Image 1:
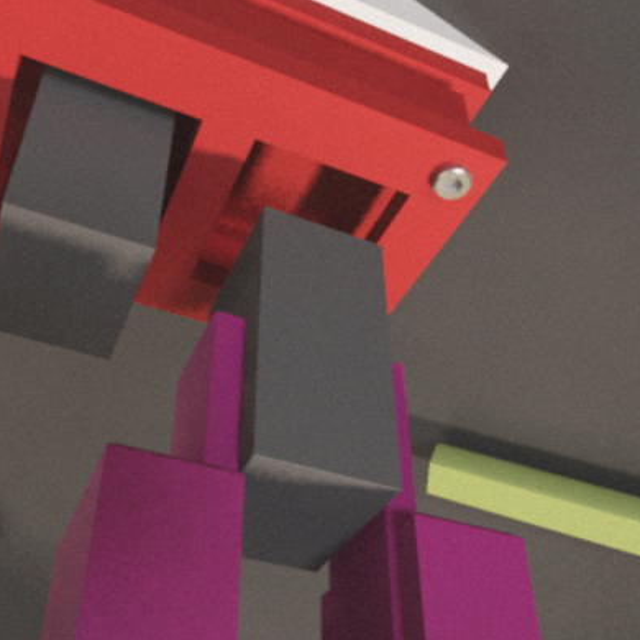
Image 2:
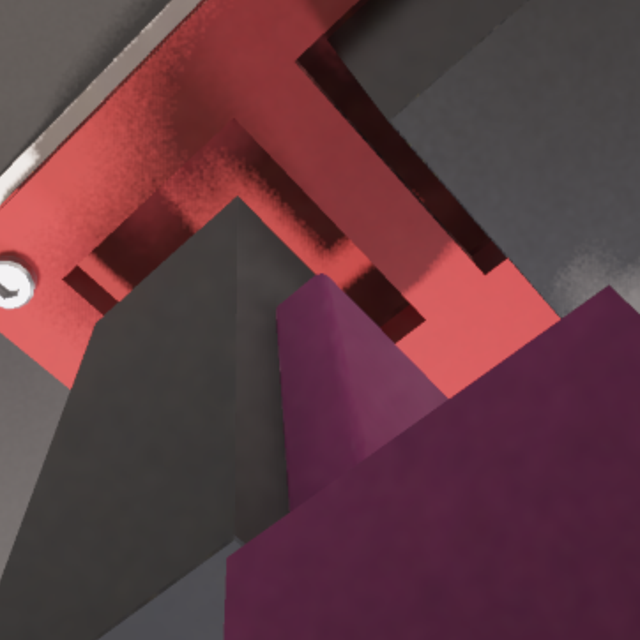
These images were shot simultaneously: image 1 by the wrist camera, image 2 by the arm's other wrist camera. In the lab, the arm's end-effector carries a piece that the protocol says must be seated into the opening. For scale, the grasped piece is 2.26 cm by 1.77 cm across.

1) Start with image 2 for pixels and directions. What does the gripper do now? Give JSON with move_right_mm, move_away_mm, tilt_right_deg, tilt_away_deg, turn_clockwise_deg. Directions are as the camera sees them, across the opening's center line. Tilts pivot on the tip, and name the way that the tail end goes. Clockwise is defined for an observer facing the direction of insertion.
{"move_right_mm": -0.5, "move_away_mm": 0.1, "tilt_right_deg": 0, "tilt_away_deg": 0, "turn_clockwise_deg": 0}
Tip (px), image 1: (291, 280)
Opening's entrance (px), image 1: (293, 239)
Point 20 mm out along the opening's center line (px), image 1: (293, 338)
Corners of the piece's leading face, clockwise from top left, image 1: (264, 205), (382, 245), (314, 343), (208, 312)
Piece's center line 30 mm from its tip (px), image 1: (289, 453)
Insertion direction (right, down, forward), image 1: [0.01, -0.80, 0.60]
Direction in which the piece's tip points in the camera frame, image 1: [0.01, -0.79, 0.61]
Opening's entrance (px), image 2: (246, 300)
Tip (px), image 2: (252, 343)
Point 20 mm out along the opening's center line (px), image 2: (246, 412)
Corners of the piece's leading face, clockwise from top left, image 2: (95, 322), (237, 194), (405, 363), (265, 468)
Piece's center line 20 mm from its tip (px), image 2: (257, 489)
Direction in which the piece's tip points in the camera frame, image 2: [-0.01, -0.41, 0.91]
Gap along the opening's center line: 9 mm
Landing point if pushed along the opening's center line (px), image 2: (251, 299)
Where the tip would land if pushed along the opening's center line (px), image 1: (291, 236)
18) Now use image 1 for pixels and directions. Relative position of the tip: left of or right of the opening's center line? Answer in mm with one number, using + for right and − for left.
0
